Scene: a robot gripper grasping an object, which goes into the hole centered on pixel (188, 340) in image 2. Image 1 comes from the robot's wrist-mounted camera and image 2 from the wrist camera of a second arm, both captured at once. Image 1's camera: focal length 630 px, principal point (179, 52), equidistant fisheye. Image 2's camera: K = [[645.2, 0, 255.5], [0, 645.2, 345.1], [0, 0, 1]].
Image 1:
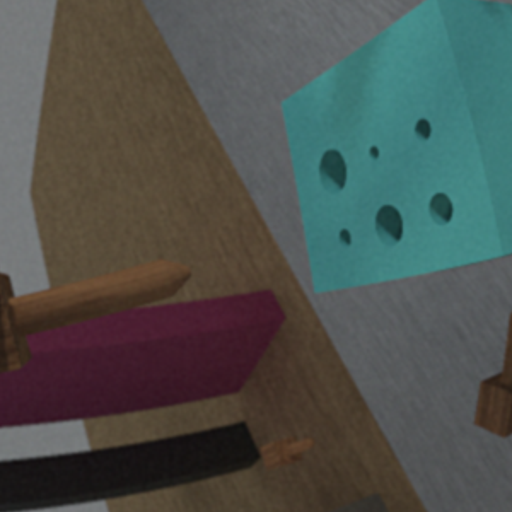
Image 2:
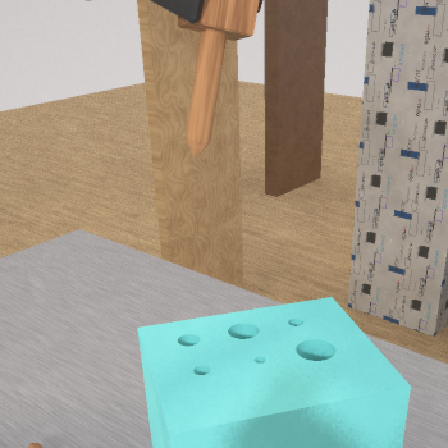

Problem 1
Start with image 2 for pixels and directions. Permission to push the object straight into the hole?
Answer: Not yet. Tilt the object's back end 13° to the left and 12° toward the viewer, pivoting on its tip. Shift the object 6.8 mm to the left and 6.5 mm toward the viewer. Then slide it straight in.
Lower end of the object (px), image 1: (189, 271)
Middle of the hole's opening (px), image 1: (440, 209)
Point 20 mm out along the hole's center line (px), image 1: (381, 218)
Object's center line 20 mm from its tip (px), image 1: (95, 297)
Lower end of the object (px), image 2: (195, 155)
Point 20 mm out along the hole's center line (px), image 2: (185, 291)
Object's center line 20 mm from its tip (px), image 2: (205, 90)
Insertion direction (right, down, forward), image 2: [0.01, 0.85, 0.53]
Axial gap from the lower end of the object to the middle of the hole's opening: 66.0 mm
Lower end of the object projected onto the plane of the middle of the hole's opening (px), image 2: (206, 330)
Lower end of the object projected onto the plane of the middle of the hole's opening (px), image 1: (424, 234)
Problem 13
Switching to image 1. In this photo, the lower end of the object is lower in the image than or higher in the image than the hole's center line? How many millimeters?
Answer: 5.7 mm lower
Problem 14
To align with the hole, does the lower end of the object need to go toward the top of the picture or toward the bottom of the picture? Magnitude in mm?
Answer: 5.7 mm up
